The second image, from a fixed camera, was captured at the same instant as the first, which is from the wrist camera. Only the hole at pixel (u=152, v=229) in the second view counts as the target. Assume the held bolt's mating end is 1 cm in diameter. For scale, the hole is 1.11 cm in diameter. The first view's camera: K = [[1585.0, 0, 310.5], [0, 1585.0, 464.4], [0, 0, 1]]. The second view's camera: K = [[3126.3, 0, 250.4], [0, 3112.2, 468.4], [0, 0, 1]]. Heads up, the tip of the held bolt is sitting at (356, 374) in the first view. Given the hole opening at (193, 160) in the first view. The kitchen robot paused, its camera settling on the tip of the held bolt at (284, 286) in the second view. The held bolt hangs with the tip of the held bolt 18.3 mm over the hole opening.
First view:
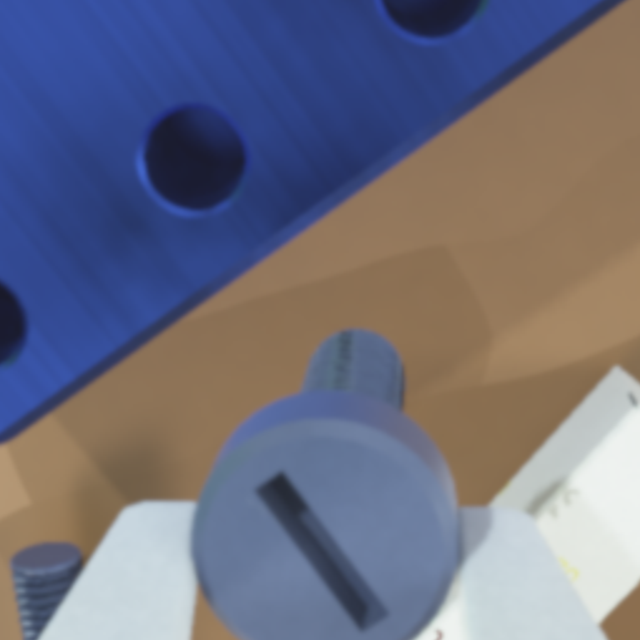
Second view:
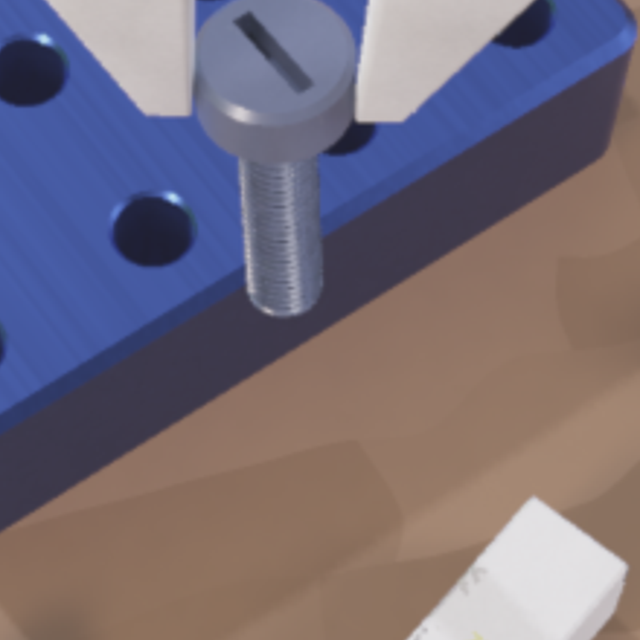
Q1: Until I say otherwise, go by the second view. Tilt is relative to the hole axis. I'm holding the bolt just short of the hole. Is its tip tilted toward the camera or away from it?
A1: Toward the camera.

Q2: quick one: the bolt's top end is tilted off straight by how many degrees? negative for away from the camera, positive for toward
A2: -3°

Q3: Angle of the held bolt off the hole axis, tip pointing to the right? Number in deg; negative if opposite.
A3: 3

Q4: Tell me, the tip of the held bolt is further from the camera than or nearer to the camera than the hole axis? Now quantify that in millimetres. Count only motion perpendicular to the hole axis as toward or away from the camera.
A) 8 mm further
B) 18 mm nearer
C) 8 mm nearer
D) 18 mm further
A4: B

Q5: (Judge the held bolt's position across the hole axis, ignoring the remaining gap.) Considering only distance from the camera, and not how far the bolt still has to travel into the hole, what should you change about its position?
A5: Move it farther from the camera

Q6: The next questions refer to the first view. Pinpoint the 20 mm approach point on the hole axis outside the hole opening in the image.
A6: (176, 196)

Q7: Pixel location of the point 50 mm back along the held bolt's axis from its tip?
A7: (324, 545)

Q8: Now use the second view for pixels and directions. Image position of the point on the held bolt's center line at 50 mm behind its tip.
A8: (274, 59)

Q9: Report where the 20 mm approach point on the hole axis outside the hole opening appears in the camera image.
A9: (152, 154)

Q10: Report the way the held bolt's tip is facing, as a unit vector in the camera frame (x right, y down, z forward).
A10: [0.03, 0.47, 0.88]

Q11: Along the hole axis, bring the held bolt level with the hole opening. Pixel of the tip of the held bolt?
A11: (280, 350)

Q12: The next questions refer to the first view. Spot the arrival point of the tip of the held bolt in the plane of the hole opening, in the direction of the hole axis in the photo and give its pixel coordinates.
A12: (354, 326)
